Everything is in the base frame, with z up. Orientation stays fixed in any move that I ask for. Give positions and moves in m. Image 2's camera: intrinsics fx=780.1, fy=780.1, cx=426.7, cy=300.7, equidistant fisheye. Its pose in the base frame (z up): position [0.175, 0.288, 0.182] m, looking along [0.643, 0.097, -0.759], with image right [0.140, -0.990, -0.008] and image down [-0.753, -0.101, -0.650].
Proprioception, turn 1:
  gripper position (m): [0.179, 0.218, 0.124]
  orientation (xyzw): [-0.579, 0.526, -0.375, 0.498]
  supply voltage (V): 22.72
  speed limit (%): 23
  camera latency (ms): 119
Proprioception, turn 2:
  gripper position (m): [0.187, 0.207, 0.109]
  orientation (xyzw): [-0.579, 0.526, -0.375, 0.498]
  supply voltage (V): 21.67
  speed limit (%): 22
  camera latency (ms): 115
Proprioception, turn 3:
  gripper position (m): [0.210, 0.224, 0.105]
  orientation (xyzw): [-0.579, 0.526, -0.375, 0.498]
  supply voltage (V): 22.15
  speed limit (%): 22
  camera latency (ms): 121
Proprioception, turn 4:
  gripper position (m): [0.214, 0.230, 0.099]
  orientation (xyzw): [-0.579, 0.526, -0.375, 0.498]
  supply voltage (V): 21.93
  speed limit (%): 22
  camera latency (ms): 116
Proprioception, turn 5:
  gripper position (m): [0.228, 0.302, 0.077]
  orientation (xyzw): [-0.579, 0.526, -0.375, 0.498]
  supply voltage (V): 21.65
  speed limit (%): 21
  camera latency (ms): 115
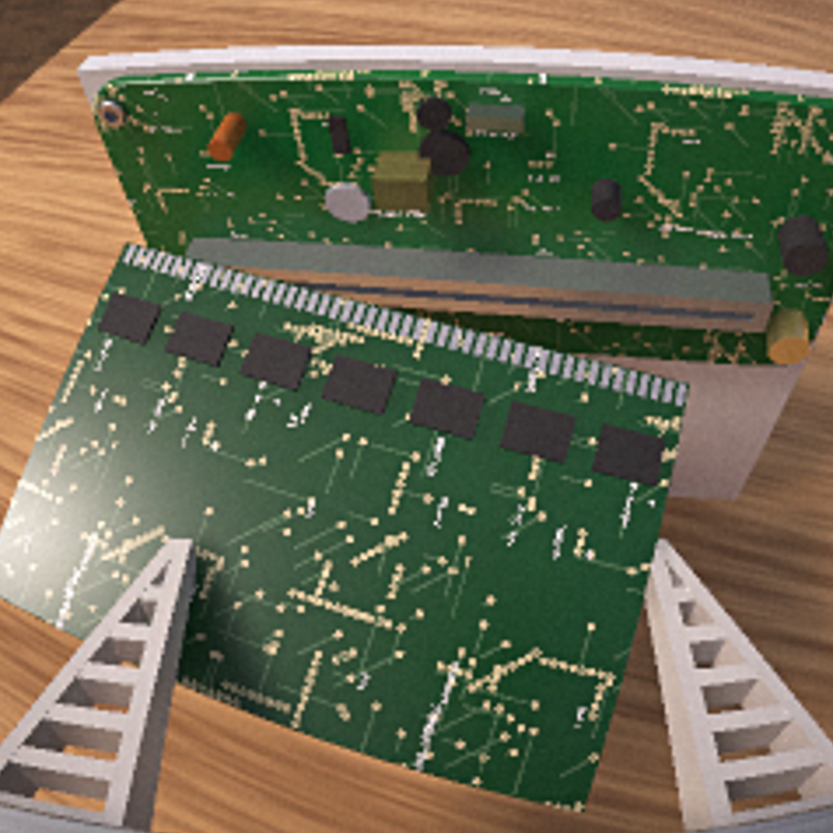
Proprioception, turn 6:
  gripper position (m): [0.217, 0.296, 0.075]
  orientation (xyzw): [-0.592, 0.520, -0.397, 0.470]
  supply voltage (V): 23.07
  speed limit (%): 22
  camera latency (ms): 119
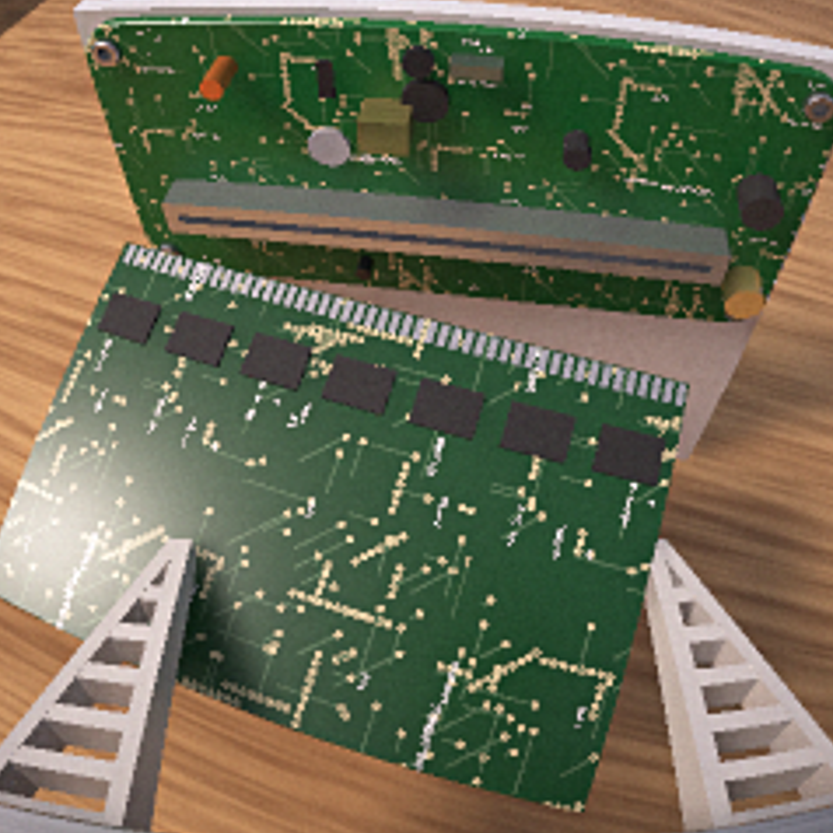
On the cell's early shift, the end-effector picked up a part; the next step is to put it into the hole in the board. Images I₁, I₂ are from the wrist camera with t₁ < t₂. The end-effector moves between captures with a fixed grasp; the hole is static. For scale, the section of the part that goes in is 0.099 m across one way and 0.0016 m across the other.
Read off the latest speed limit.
22%
